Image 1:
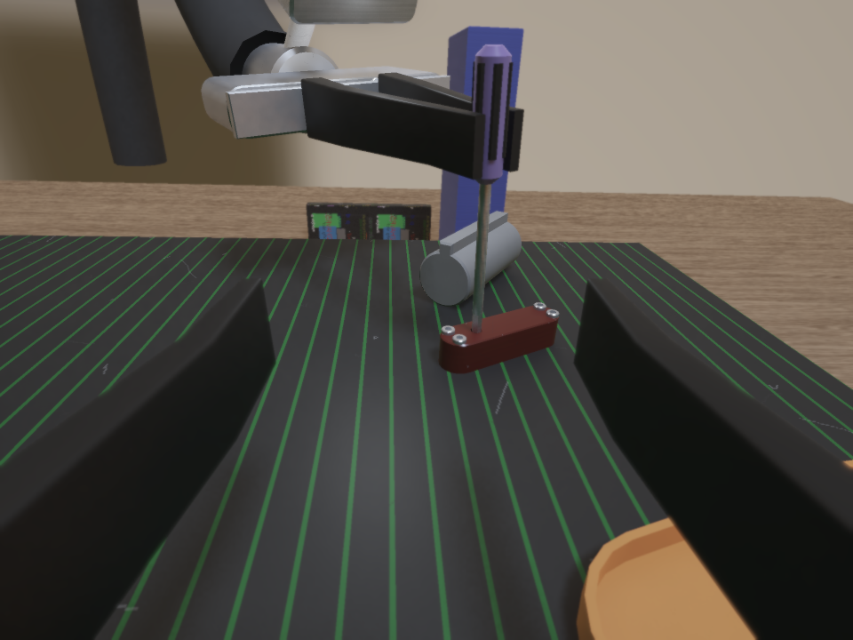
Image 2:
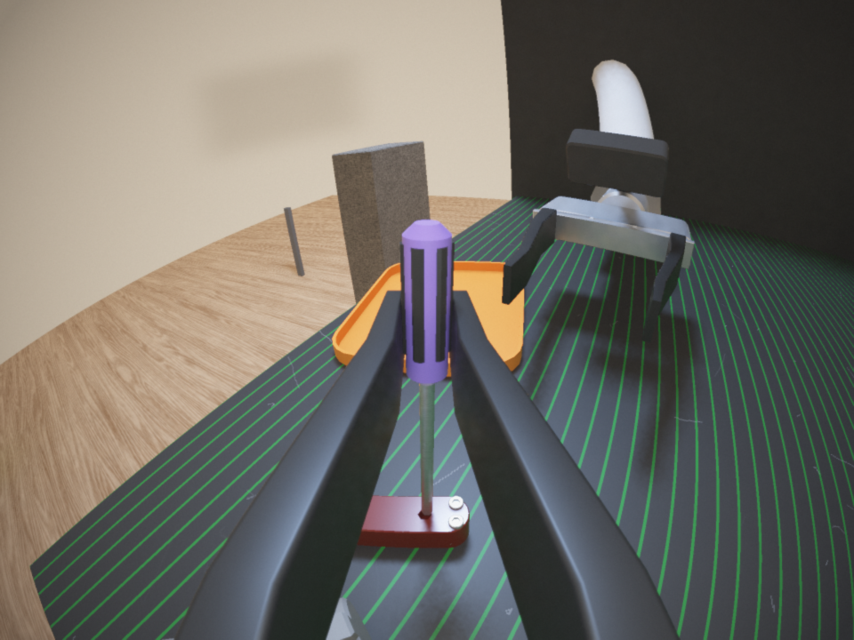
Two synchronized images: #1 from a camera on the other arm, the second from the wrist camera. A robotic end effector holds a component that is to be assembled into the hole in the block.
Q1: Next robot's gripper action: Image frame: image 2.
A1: Tilt the component's top 5 degrees to the left and 2 degrees toward the viewer, pivoting on its bottom. Turn it 3 degrees clockwise, as seen from its top. Shift the component 1.2 mm to the left and 1.2 mm toward the viewer. Then slide it straight in.
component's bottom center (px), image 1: (476,331)
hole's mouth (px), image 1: (476,330)
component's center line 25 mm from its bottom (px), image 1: (479,283)
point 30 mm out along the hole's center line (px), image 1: (481,270)
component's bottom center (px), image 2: (427,511)
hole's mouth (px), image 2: (424,514)
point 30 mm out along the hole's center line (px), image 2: (417,472)
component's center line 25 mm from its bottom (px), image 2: (427,474)
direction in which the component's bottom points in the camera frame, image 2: [0.00, 0.89, 0.46]
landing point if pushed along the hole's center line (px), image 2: (427,511)
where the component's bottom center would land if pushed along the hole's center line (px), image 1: (476,331)
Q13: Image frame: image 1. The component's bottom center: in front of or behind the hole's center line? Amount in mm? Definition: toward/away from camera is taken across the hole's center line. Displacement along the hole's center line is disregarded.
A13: 1.7 mm in front
